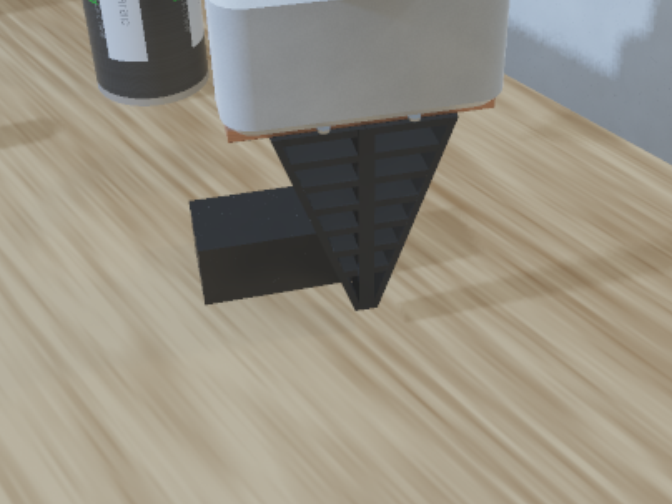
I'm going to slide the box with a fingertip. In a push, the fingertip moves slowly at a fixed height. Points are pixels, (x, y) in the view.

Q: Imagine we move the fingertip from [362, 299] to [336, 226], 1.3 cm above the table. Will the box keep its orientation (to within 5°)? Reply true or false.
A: false
